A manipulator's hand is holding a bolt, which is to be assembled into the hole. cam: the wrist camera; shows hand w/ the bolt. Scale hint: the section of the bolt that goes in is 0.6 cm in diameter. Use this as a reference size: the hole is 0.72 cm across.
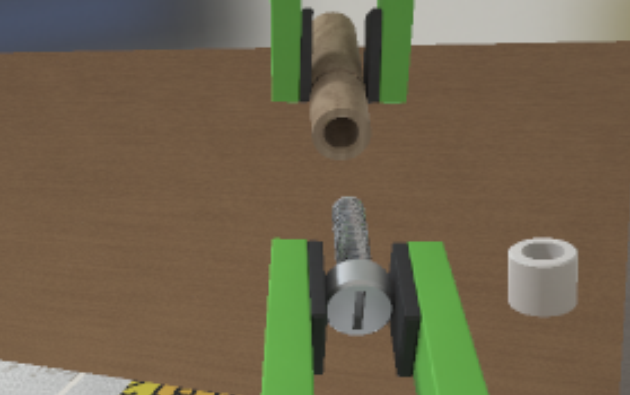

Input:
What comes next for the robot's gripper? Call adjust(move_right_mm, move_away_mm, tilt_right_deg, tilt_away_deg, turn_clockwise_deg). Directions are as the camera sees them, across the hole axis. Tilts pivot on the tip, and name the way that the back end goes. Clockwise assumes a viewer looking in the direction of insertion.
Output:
adjust(0.2, 0.0, 0, -1, 0)
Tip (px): (348, 209)
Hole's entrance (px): (341, 134)
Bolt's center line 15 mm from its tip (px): (353, 258)
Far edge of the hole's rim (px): (343, 149)
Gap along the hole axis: 28 mm
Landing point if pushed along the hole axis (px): (340, 134)
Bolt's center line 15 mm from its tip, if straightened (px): (352, 257)
